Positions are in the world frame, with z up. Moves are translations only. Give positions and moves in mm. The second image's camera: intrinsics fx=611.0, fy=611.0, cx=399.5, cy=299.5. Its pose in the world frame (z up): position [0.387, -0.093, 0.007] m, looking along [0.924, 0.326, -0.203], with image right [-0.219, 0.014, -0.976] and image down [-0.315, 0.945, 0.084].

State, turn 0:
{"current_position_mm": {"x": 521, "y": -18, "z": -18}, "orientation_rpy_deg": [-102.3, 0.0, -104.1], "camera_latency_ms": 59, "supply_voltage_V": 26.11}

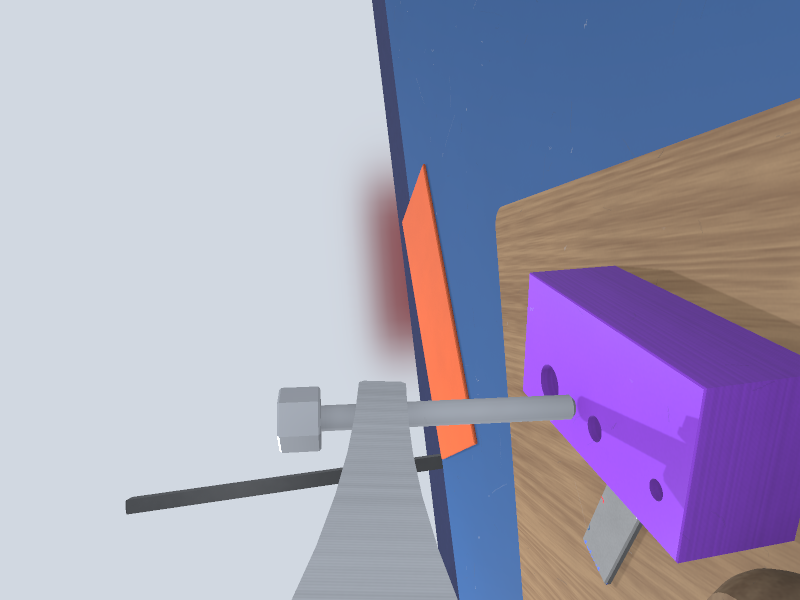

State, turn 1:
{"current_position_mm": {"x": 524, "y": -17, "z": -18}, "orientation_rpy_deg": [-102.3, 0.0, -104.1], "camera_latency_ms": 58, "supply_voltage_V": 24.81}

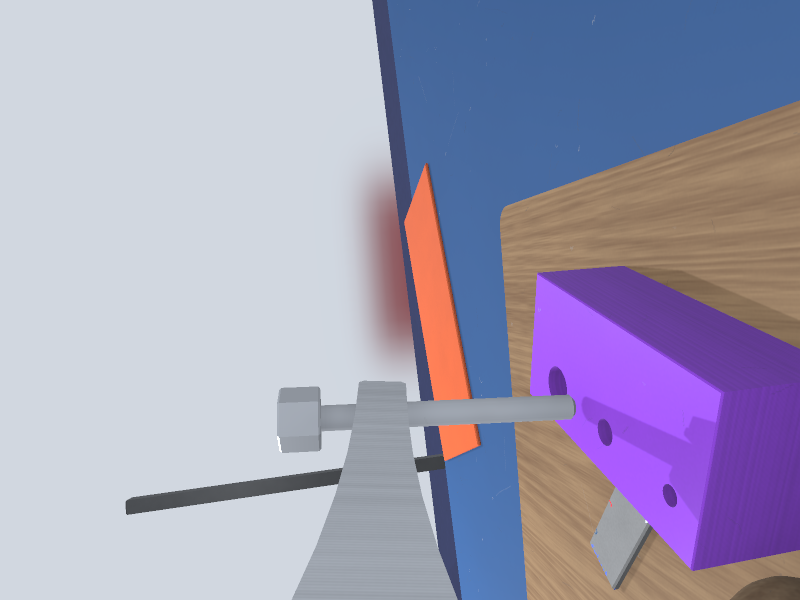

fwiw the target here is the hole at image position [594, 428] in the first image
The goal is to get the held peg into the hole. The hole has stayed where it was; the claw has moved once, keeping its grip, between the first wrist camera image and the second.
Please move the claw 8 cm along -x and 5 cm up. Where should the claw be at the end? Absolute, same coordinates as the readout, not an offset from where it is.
{"x": 444, "y": -17, "z": 32}
